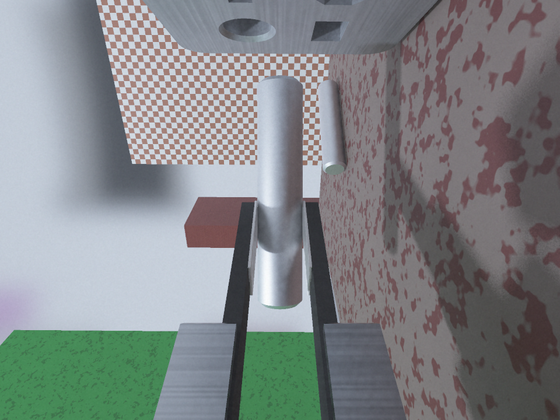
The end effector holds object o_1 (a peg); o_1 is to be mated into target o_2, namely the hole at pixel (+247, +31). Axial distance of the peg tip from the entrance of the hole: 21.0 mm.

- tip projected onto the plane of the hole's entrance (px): (280, 32)
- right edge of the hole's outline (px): (271, 32)
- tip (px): (279, 82)
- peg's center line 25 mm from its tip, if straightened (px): (279, 139)
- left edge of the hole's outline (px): (223, 30)
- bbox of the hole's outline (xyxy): [223, 20, 271, 40]
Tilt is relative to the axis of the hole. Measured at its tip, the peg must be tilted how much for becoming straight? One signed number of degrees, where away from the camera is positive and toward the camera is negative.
-5°
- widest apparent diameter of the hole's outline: 48 px
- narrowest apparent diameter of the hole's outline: 20 px
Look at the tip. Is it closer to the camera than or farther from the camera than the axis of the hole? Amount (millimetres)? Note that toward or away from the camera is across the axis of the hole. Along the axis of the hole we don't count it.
0.3 mm farther
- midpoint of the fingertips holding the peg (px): (280, 213)
